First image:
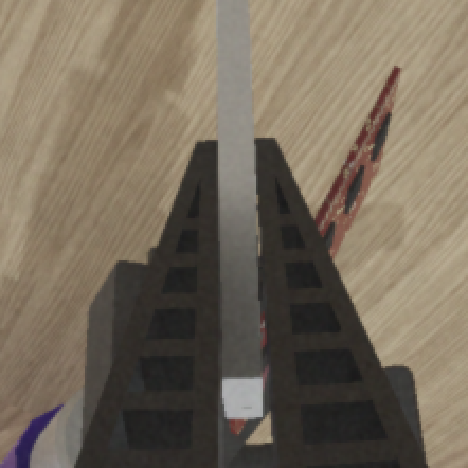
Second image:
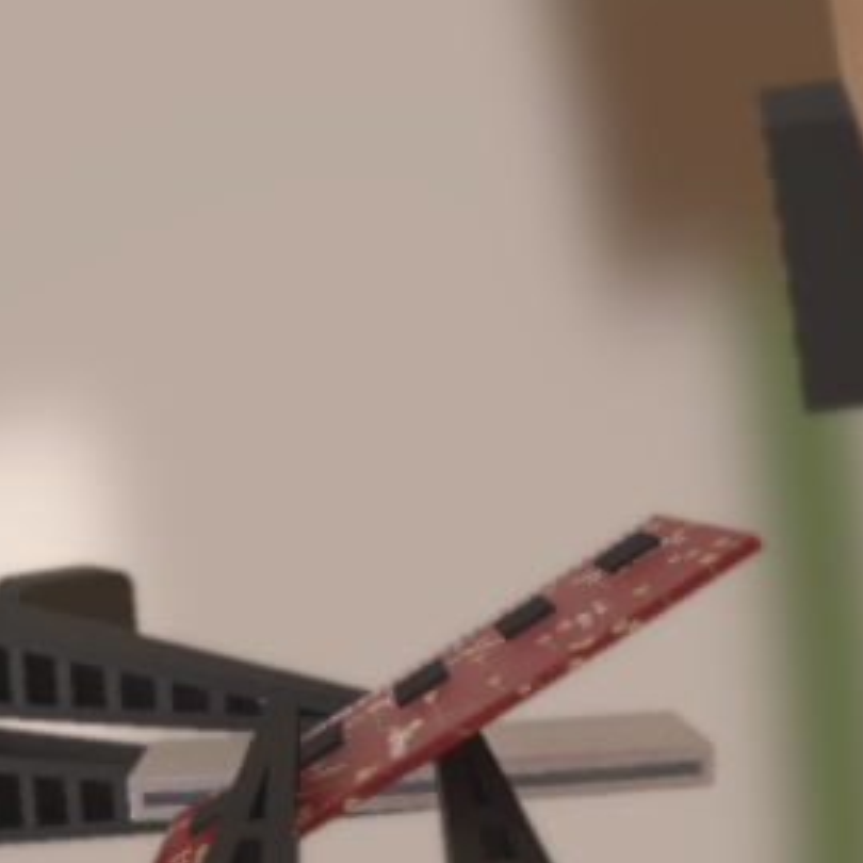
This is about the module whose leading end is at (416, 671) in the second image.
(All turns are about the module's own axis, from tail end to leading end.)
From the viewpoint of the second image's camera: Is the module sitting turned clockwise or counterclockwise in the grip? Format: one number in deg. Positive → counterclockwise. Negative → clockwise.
+29
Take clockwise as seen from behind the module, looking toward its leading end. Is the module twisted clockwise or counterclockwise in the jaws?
Counterclockwise
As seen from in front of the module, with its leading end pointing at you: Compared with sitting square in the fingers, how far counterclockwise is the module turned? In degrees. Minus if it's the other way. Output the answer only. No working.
-29
